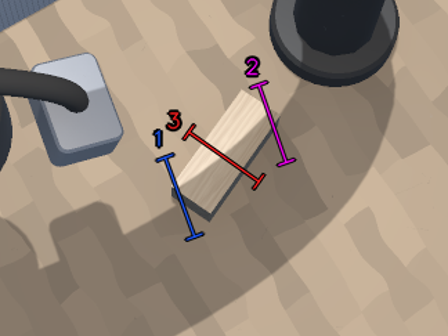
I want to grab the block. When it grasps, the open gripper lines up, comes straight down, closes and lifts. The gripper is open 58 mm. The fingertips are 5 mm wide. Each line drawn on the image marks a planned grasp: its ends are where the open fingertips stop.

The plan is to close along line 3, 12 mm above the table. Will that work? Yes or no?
Yes
